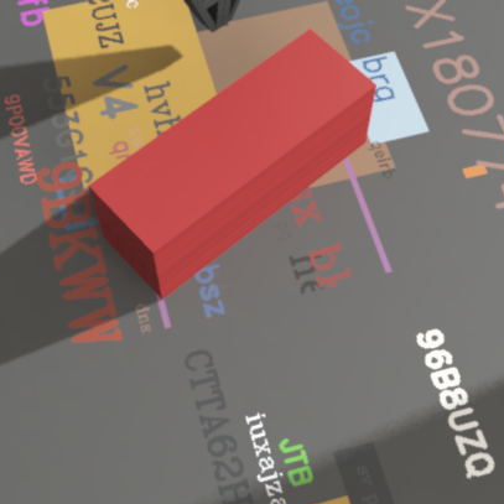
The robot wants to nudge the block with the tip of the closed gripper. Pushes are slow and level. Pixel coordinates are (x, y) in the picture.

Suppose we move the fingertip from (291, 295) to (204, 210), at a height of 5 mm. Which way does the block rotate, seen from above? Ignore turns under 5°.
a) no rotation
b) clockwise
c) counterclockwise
b
